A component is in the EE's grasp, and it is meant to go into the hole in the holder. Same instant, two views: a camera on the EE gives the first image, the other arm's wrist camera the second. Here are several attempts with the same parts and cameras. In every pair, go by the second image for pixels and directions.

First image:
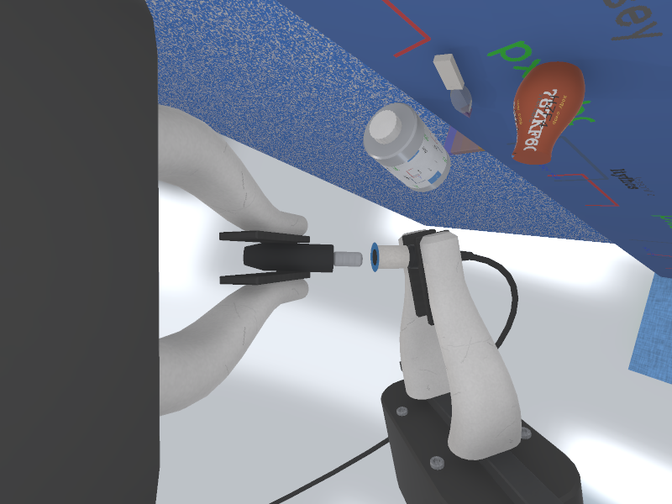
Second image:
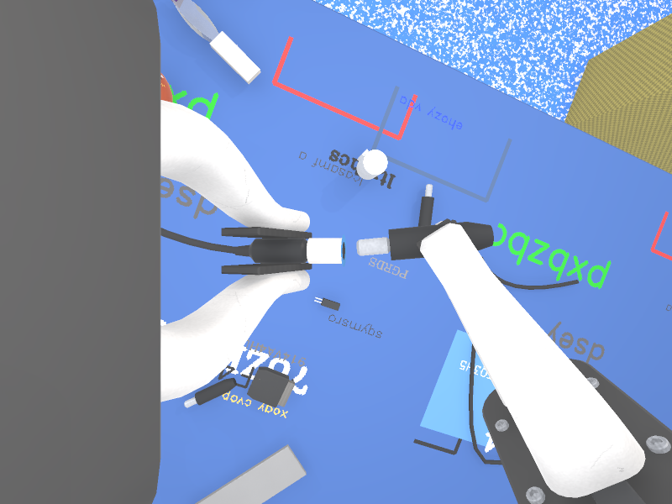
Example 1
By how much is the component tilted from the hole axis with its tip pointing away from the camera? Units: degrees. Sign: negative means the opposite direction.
-2
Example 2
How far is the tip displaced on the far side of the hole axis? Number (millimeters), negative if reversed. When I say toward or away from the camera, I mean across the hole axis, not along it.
-1.0
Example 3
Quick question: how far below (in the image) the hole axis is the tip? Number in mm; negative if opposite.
-1.0
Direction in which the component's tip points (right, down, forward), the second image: [-0.99, 0.09, 0.14]
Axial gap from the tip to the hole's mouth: 4.8 mm

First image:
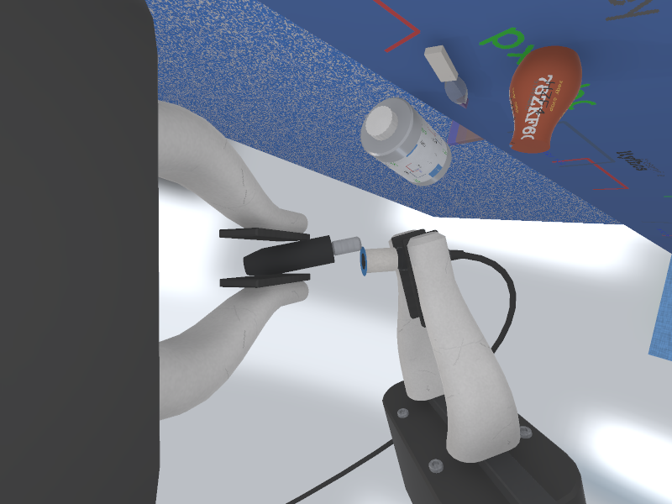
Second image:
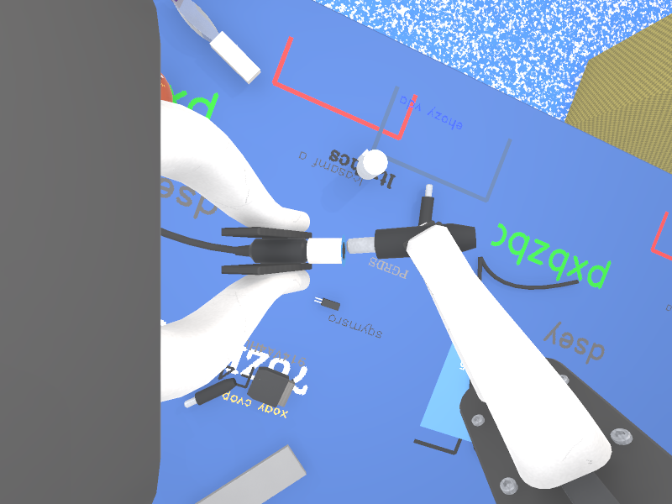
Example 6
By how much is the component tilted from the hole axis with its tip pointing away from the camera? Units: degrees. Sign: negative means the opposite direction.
8
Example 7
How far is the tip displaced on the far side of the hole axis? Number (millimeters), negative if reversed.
6.7
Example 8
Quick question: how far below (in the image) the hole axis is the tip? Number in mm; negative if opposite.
-1.6
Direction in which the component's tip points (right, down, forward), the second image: [-0.95, 0.06, 0.31]
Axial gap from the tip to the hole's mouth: 0.4 mm

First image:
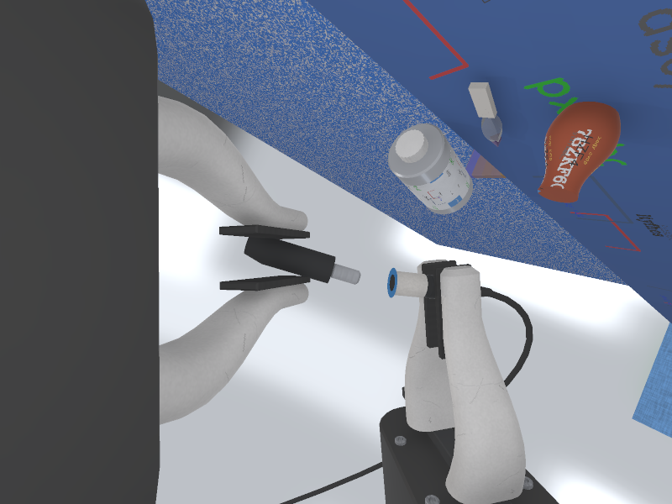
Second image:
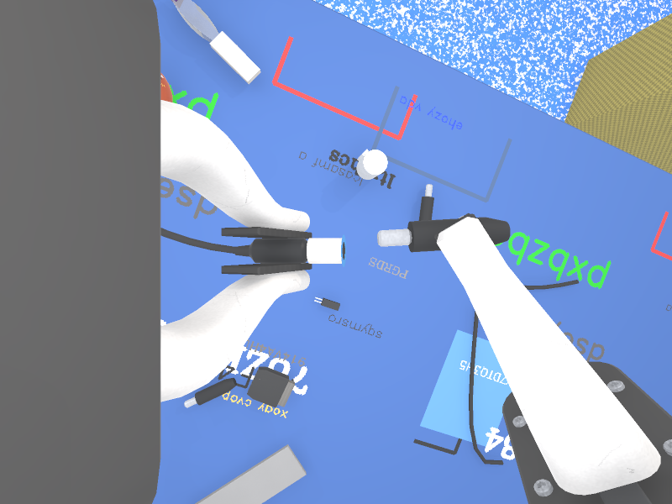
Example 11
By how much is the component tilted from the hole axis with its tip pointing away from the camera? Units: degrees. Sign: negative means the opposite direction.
-10
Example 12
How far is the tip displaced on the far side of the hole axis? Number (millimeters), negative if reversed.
-0.1
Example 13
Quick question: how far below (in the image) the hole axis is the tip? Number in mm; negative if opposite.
-4.1
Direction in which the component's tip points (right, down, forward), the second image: [-1.00, 0.06, 0.00]
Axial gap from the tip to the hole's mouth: 11.8 mm

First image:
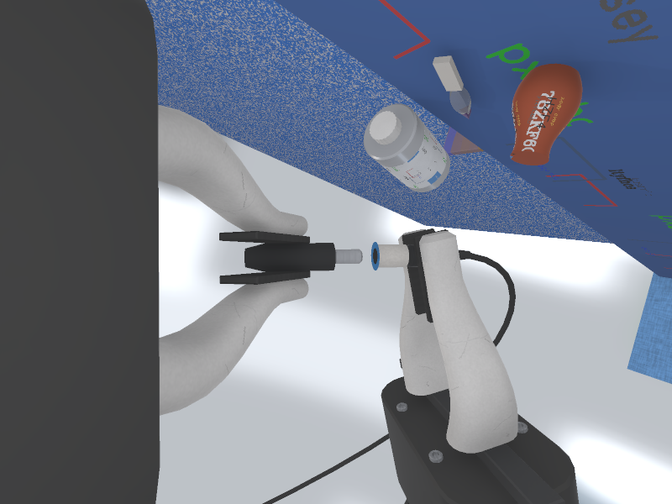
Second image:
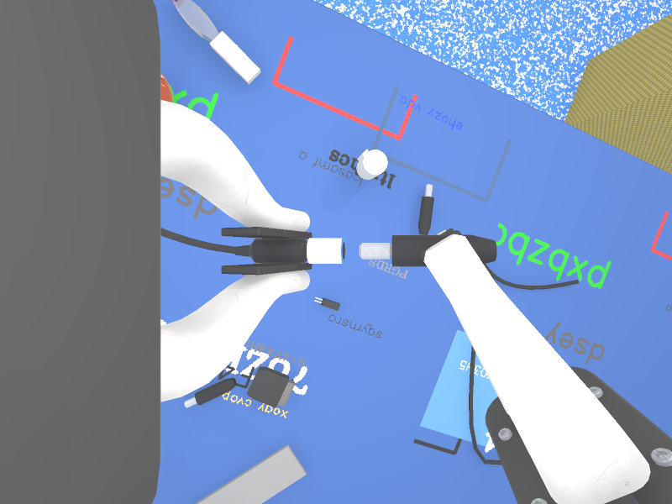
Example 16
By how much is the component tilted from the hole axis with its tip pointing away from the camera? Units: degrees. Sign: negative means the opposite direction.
0
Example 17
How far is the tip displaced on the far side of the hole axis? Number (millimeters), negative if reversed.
0.0
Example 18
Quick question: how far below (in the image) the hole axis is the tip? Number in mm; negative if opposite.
0.0
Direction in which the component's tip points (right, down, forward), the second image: [-0.98, 0.00, 0.18]
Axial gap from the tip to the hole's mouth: 5.5 mm

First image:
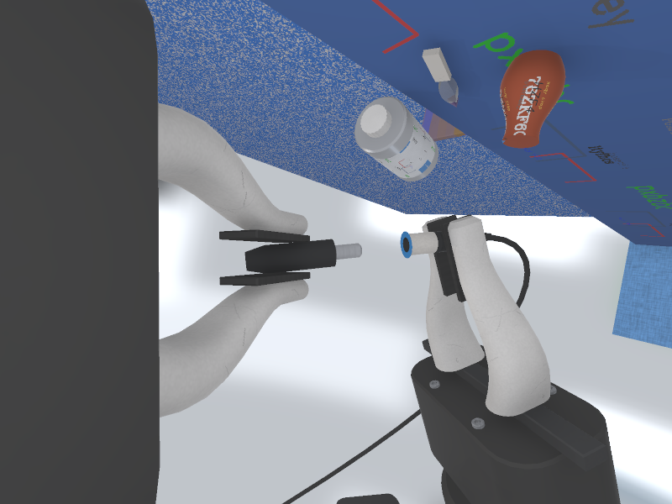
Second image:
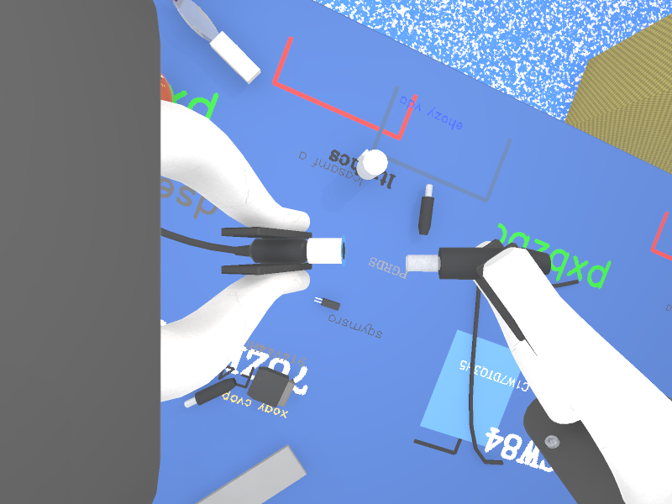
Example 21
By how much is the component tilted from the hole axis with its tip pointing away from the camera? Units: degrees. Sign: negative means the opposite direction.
0
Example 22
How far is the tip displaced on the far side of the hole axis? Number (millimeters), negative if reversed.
0.3
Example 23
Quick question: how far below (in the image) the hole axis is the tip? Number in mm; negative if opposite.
4.1
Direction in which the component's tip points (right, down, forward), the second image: [-0.98, 0.00, 0.18]
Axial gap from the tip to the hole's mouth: 20.9 mm

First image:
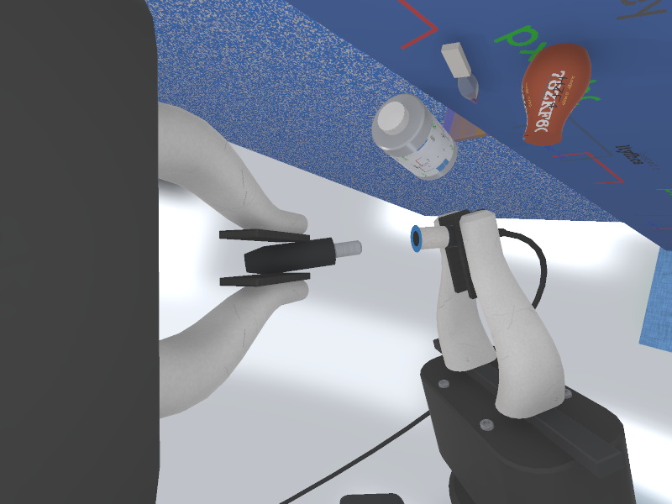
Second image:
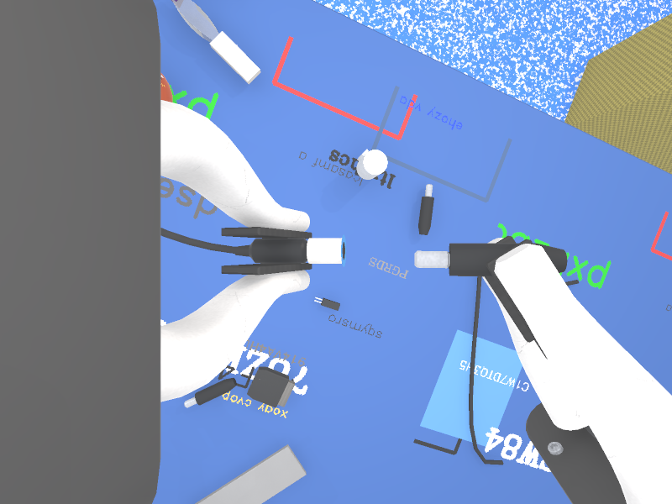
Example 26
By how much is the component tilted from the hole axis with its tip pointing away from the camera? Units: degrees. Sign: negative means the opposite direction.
4
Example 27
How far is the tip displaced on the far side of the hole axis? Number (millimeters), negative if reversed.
-1.4
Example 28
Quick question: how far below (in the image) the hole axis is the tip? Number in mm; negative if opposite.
2.8
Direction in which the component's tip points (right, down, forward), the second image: [-0.97, 0.00, 0.24]
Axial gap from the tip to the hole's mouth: 23.8 mm
